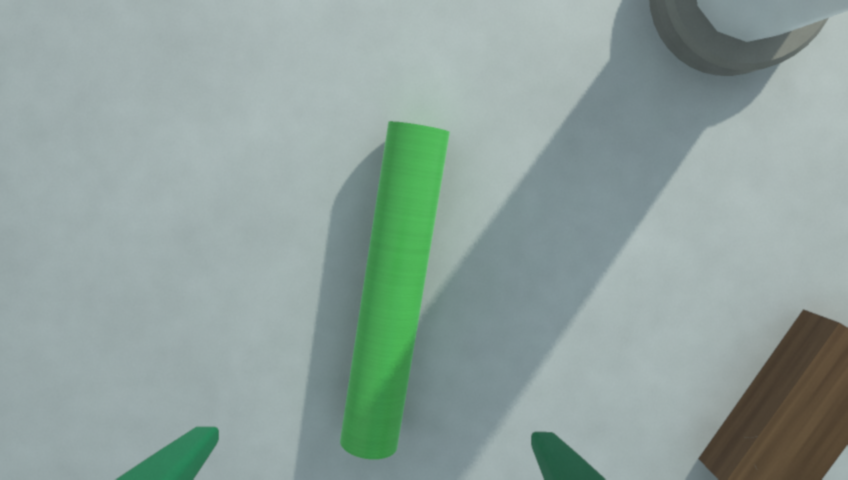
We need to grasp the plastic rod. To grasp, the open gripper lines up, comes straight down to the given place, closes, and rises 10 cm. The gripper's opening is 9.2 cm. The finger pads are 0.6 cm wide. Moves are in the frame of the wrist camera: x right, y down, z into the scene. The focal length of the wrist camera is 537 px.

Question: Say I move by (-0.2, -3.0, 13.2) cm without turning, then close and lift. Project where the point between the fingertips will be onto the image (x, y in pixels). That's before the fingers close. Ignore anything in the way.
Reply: (393, 292)

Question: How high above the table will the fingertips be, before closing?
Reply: 1.5 cm

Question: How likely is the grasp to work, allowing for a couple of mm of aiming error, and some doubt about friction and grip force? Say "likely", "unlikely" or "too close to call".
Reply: likely
